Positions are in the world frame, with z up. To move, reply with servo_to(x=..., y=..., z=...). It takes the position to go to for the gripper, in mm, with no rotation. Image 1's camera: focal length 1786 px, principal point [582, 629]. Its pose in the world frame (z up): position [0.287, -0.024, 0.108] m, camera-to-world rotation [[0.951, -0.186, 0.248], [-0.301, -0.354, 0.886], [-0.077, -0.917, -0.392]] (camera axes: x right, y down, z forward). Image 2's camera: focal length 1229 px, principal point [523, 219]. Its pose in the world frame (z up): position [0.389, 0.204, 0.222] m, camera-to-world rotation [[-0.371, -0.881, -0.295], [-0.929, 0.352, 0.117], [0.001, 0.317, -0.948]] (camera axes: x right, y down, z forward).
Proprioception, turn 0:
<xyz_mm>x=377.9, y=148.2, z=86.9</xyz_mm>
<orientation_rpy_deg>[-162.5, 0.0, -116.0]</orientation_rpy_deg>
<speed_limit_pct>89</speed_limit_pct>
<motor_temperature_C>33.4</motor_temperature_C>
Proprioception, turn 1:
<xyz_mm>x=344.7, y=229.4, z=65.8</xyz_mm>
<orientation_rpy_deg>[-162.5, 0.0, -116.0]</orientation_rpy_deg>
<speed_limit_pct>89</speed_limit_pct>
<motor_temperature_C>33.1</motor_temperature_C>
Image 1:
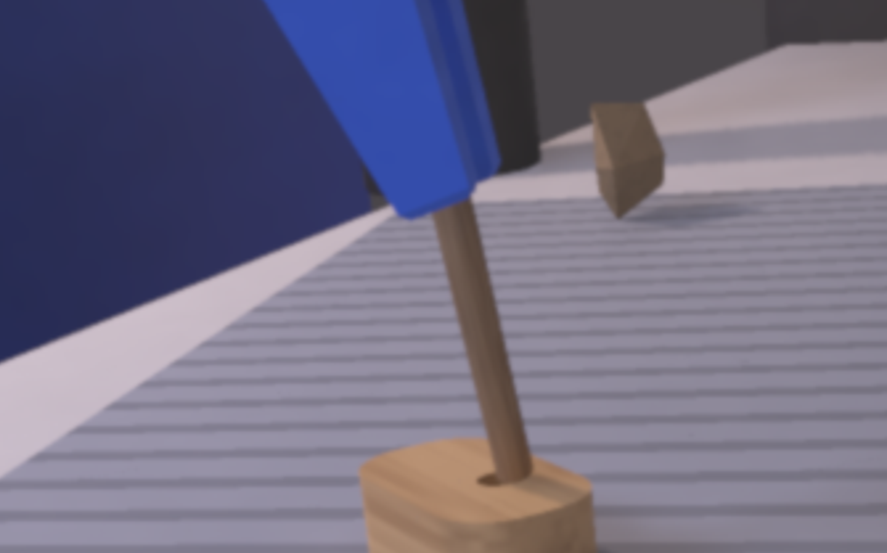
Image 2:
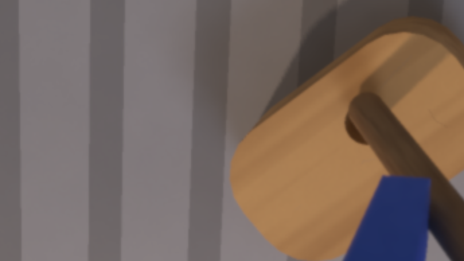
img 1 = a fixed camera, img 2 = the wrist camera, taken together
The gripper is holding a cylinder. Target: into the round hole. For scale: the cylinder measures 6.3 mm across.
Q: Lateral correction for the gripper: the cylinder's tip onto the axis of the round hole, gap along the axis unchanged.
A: servo_to(x=342.2, y=230.6, z=65.8)
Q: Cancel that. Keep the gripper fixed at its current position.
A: servo_to(x=344.7, y=229.4, z=65.8)
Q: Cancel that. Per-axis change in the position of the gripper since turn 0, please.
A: x=-33.2, y=81.2, z=-21.1
